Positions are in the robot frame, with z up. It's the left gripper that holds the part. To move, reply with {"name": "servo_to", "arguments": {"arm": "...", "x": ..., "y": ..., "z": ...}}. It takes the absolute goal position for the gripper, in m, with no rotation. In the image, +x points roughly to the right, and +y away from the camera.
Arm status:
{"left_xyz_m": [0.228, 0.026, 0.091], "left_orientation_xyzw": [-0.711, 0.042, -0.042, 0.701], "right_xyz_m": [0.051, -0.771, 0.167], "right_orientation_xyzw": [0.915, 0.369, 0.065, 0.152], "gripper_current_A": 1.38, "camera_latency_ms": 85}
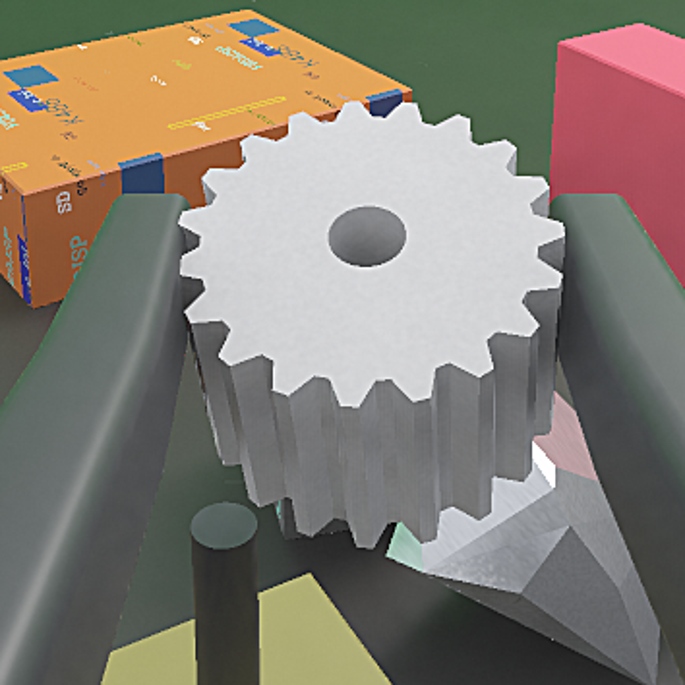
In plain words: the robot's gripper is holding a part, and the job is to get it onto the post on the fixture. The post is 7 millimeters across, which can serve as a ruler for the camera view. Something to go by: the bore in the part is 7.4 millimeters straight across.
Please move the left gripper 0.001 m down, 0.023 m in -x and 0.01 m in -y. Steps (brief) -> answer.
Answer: Now at [0.228, 0.026, 0.091]
Move by [-0.023, -0.010, -0.001]
x: 0.228 - 0.023 = 0.205
y: 0.026 - 0.010 = 0.016
z: 0.091 - 0.001 = 0.090
So: {"name": "servo_to", "arguments": {"arm": "left", "x": 0.205, "y": 0.016, "z": 0.090}}
